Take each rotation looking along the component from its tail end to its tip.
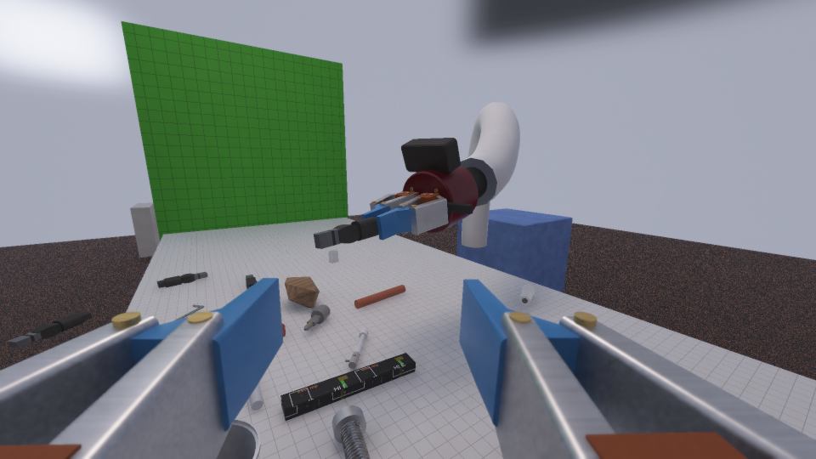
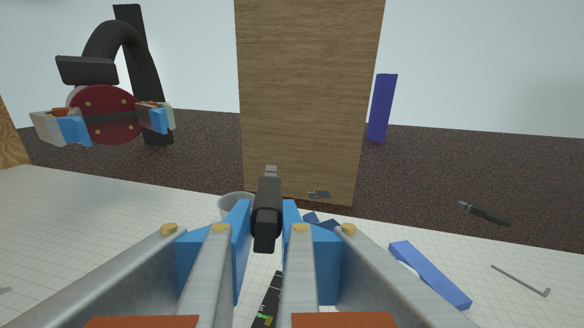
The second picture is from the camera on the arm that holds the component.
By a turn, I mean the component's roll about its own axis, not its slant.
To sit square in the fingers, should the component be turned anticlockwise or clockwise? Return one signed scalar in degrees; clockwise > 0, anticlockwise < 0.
-6
